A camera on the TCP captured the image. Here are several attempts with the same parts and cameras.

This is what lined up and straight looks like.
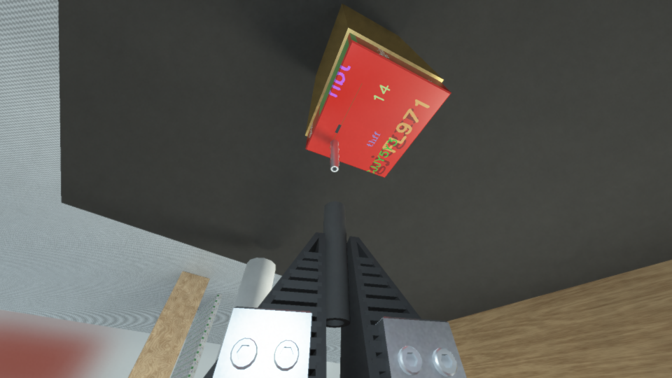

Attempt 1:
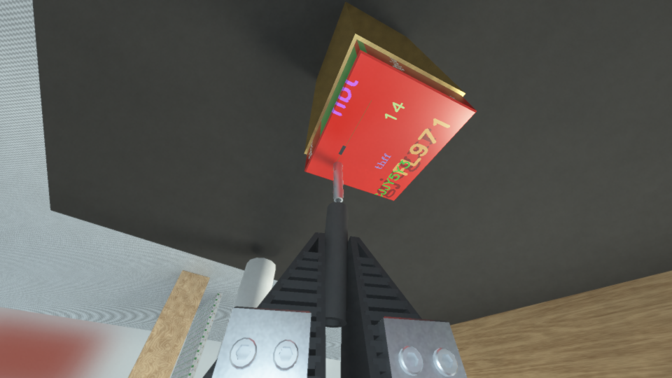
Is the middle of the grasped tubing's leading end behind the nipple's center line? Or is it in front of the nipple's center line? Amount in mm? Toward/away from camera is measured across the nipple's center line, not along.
behind, 1 mm
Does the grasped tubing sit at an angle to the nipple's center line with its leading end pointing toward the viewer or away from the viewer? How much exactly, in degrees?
away, 2°
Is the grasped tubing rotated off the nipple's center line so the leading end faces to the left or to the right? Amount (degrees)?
right, 3°
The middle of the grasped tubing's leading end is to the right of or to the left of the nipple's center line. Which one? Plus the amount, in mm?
0 mm
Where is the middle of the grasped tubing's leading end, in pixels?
(337, 208)
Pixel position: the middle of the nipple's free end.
(338, 200)
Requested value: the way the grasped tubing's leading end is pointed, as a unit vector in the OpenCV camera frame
[0.05, -0.68, 0.74]

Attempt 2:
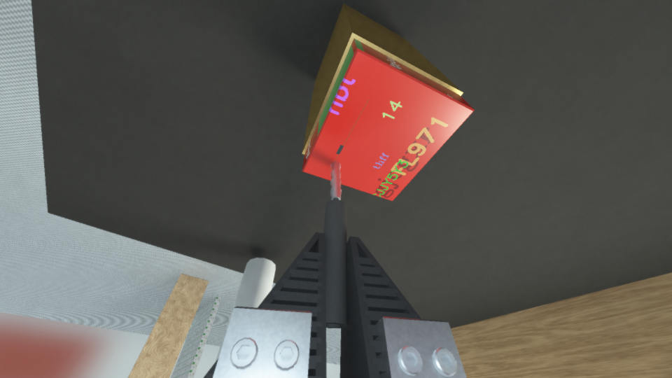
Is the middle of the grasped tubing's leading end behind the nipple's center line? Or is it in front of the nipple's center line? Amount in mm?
0 mm
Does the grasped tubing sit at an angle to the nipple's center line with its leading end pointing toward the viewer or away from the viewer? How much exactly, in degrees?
toward, 6°
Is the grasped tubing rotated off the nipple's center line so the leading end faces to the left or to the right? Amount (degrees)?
right, 2°
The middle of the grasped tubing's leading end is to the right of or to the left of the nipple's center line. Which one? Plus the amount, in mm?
0 mm
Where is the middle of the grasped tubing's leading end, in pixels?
(336, 205)
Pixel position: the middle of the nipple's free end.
(335, 199)
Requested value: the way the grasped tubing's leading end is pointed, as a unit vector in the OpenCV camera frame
[0.03, -0.76, 0.65]

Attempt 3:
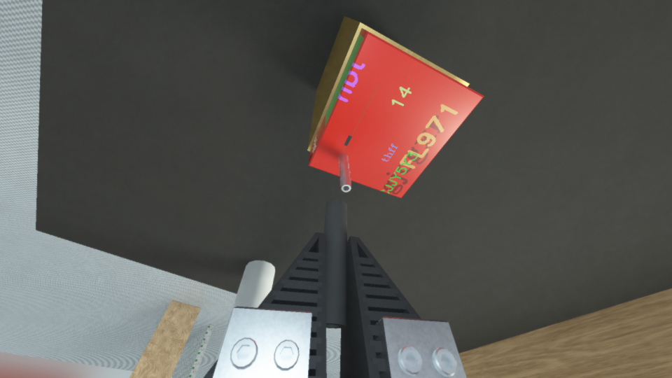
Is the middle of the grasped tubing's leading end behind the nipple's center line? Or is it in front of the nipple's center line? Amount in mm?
behind, 6 mm
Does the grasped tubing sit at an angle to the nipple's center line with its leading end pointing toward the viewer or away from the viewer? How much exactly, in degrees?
toward, 12°
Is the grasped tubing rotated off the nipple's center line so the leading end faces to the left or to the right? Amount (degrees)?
right, 4°
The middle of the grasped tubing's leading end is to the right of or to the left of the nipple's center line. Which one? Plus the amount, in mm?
left, 4 mm
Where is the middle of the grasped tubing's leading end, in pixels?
(336, 205)
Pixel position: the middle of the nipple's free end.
(346, 188)
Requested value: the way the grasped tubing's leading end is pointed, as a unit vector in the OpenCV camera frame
[0.04, -0.77, 0.63]

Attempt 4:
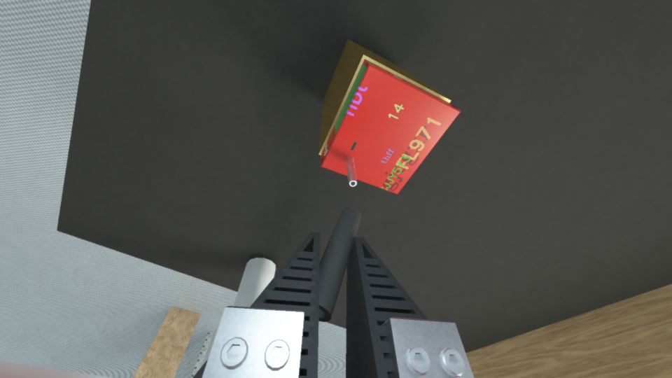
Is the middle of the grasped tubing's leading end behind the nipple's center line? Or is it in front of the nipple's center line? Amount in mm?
in front, 1 mm
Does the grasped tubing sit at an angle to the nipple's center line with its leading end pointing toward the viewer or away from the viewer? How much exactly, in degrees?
away, 6°
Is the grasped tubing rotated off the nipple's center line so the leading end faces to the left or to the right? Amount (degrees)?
right, 17°
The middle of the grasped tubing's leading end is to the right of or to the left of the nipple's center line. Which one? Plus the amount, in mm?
left, 3 mm
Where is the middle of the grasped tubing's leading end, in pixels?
(351, 214)
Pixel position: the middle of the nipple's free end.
(353, 183)
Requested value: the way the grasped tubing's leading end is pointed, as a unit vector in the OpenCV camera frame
[0.29, -0.53, 0.80]

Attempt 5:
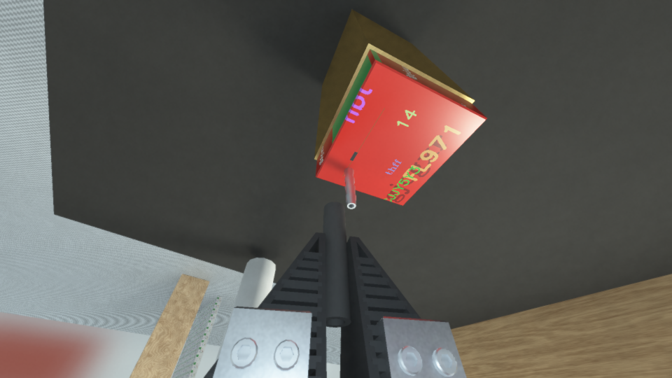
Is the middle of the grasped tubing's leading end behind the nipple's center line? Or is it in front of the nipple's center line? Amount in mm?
in front, 2 mm
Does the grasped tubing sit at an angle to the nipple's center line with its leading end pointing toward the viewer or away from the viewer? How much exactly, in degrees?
away, 1°
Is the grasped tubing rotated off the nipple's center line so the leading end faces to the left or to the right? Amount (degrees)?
left, 1°
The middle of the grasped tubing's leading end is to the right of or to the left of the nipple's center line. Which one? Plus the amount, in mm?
left, 8 mm
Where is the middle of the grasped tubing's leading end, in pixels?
(334, 208)
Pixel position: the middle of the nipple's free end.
(351, 205)
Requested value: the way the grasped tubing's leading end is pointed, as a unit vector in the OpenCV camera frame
[-0.01, -0.67, 0.74]
